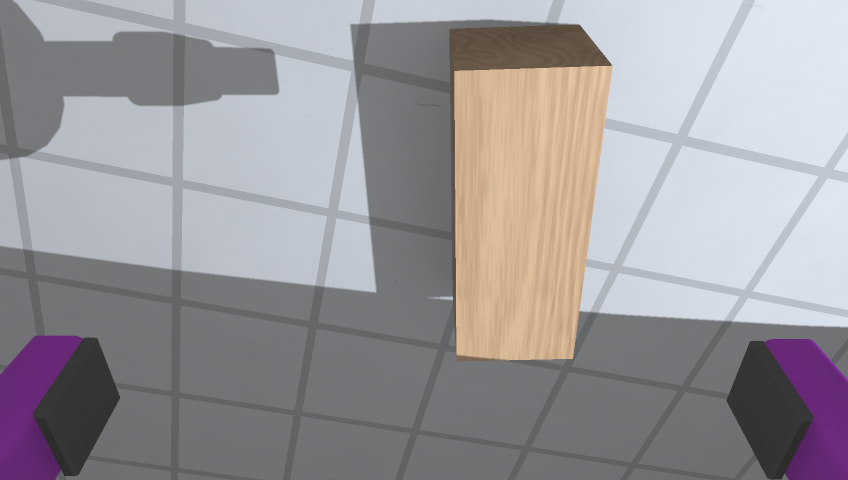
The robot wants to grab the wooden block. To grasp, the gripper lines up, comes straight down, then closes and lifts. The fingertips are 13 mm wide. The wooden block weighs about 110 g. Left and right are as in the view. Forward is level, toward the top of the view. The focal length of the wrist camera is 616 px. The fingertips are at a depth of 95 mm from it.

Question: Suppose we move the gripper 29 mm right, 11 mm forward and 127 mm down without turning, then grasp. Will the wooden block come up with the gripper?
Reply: Yes

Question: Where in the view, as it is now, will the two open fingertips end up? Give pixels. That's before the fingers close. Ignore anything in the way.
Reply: (365, 52) and (670, 54)

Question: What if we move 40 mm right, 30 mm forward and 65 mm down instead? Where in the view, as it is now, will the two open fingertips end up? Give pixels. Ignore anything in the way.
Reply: (385, 45) and (832, 47)

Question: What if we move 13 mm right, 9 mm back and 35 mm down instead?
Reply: (256, 278) and (714, 280)

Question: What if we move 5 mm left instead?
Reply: (76, 367) and (701, 370)

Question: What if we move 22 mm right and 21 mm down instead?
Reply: (281, 282) and (808, 285)
